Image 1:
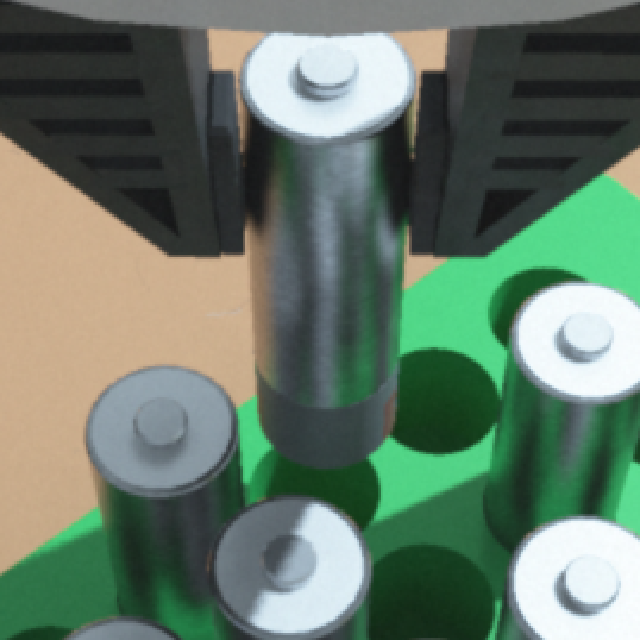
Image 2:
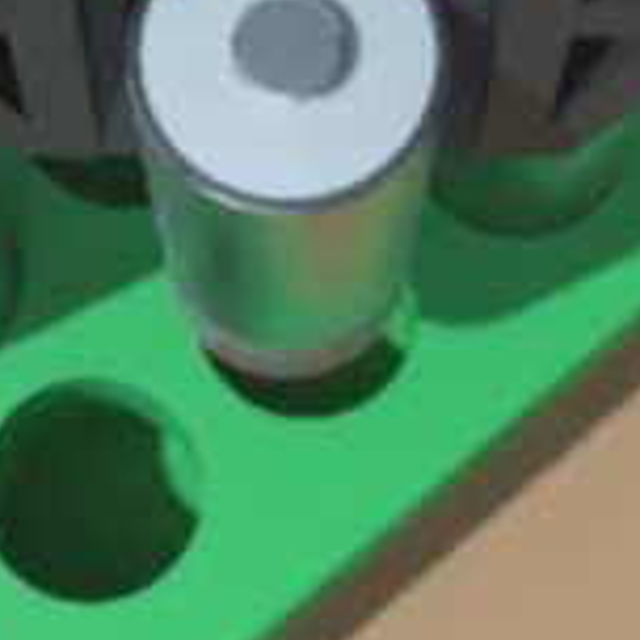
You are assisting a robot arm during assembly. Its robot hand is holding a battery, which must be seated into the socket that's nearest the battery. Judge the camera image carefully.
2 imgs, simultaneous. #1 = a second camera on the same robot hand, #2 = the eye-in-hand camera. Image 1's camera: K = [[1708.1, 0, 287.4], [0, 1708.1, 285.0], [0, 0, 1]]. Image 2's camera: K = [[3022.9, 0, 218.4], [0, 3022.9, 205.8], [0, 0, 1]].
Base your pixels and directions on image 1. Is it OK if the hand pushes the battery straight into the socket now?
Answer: Not yet. Shift the battery 1.2 mm left. Then guide it straight in.
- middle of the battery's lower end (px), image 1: (326, 410)
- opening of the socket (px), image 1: (314, 490)
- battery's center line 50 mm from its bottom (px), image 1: (327, 75)
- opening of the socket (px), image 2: (306, 307)
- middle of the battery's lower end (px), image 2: (287, 259)
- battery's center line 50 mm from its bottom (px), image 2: (288, 53)
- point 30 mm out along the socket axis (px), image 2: (310, 218)
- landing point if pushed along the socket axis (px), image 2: (287, 306)
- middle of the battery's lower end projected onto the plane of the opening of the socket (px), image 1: (326, 491)
